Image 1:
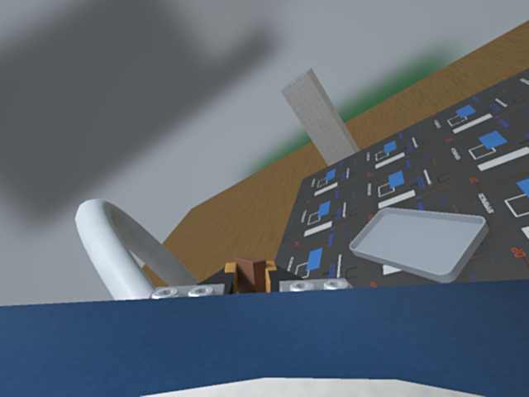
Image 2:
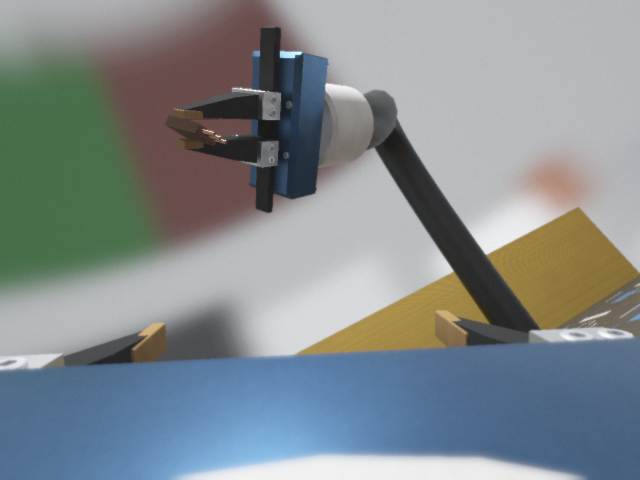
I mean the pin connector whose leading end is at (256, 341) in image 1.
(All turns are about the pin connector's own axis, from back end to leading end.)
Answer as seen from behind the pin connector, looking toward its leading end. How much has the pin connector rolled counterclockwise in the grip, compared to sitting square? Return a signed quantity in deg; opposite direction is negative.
29
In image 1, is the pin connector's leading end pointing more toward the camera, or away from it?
Away
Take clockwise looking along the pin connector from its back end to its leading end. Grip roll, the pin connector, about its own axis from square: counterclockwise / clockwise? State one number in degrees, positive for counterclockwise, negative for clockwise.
29
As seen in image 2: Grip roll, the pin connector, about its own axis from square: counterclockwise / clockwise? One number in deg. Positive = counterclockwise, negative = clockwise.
-29
